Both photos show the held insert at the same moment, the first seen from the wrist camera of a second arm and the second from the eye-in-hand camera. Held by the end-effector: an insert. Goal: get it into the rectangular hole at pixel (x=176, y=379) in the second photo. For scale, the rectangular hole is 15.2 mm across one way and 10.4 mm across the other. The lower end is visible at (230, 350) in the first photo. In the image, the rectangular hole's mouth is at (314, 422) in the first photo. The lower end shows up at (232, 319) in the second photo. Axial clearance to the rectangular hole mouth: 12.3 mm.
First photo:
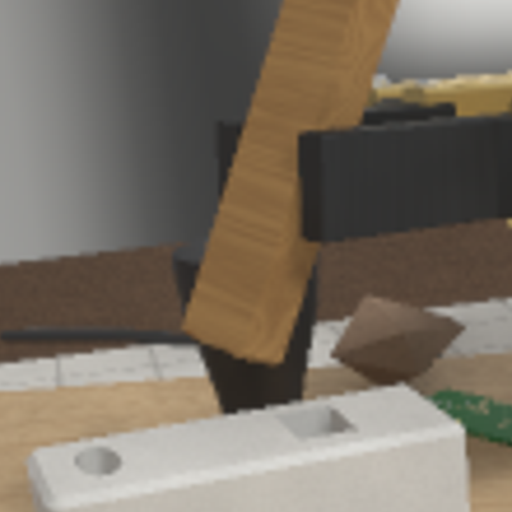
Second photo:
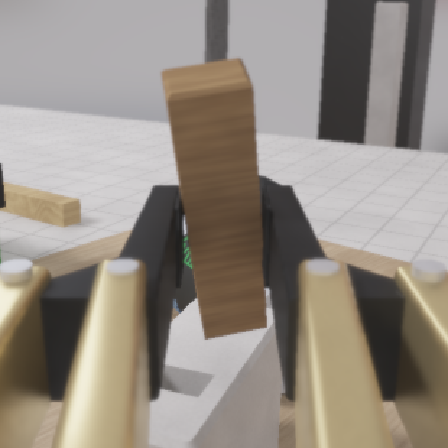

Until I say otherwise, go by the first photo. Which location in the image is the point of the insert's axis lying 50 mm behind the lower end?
(322, 61)
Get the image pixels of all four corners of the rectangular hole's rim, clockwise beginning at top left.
(273, 415), (330, 405), (357, 429), (298, 440)
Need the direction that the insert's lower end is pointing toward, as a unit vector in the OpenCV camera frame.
[-0.32, 0.93, 0.20]
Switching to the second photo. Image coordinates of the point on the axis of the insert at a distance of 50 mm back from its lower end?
(214, 151)
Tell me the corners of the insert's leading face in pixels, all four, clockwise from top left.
(202, 311), (255, 301), (263, 327), (208, 338)
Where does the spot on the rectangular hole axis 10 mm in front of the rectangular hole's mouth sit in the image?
(177, 340)
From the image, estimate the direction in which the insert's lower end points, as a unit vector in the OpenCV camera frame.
[0.08, 0.75, 0.65]
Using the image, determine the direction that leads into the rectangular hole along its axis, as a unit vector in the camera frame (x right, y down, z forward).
[-0.02, 0.96, 0.27]
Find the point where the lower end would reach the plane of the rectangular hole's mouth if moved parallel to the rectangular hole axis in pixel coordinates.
(231, 365)
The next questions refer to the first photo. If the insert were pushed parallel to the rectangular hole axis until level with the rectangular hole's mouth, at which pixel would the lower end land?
(238, 418)
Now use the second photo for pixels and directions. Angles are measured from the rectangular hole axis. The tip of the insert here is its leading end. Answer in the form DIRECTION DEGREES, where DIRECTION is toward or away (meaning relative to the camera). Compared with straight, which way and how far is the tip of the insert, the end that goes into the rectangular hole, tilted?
away 25
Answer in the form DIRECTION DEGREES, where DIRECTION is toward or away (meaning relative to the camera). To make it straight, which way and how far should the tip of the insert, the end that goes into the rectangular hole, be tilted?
toward 25
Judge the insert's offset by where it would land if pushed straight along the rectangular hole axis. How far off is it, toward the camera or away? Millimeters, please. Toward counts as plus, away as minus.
-6.9 mm
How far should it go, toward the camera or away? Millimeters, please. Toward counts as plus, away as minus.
+6.9 mm
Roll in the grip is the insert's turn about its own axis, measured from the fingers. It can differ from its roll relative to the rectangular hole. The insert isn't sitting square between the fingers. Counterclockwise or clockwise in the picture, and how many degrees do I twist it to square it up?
Clockwise, 10°
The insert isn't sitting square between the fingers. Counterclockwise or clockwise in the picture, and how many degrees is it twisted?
Counterclockwise, 10°
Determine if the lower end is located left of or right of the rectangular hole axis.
Right
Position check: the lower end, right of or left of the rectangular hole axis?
Right
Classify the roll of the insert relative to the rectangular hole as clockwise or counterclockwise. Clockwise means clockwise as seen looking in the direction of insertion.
Counterclockwise
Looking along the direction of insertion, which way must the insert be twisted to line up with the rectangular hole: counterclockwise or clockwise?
clockwise
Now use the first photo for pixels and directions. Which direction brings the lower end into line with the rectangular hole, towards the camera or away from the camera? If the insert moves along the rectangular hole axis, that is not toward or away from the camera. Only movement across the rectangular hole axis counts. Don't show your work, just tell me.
Towards
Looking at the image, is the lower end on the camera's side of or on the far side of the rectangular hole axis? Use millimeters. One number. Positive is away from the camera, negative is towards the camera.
+6.5
